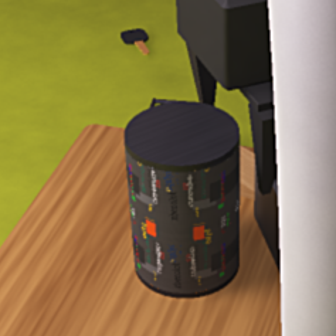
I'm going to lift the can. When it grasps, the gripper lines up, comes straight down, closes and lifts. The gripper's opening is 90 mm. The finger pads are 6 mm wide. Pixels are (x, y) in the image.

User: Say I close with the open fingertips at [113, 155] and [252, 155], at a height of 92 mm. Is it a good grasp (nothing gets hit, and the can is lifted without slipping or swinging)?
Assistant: Yes.
